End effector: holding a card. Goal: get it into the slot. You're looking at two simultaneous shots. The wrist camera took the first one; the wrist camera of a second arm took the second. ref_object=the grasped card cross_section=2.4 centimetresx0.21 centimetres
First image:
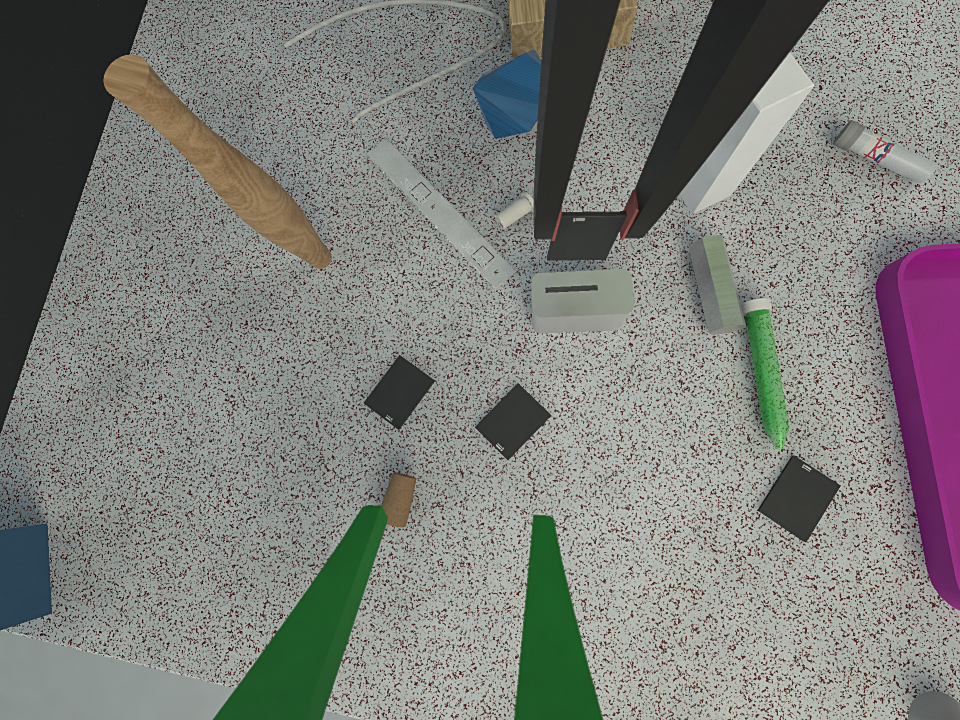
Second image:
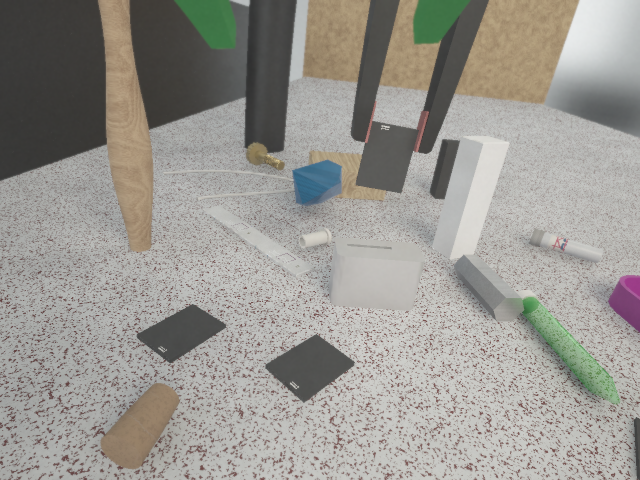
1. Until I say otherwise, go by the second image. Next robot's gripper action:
Swing the card's rear end 4° left and 6° towards the camera, pivoting on its leading end. Move the card 0.9 mm right and 1.9 mm towards the camera. Then push it straight in.
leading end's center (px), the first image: (576, 258)
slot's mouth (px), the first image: (571, 288)
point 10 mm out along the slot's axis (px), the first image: (573, 281)
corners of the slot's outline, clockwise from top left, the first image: (545, 287), (597, 284), (598, 290), (545, 292)
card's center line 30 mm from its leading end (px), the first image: (591, 217)
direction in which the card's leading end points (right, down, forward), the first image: [0.00, 0.29, 0.96]
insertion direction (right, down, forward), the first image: [0.09, 0.19, 0.98]
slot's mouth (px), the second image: (369, 246)
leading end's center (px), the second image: (378, 189)
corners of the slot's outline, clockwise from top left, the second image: (346, 243), (391, 247), (392, 249), (347, 245)
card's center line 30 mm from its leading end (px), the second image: (393, 129)
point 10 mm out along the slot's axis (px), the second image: (372, 229)
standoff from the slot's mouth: 32.2 mm
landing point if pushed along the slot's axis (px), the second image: (368, 244)
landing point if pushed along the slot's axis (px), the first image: (570, 284)
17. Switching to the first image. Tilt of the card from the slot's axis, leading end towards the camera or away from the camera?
towards
